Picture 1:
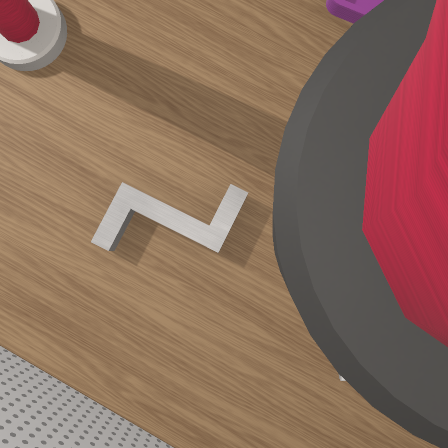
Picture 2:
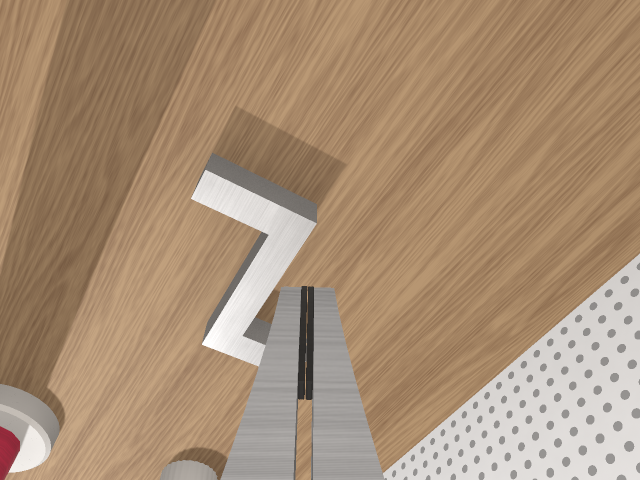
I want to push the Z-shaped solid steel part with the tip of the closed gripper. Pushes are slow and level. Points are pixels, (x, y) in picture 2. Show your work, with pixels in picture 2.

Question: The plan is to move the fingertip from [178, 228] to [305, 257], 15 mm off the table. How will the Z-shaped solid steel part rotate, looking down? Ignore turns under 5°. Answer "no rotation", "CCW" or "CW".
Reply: Center of mass: [256, 277]
Looking along the push, its line passes 27 mm left of the center of mass.
Pushing on the left turns it clockwise.
Answer: CW
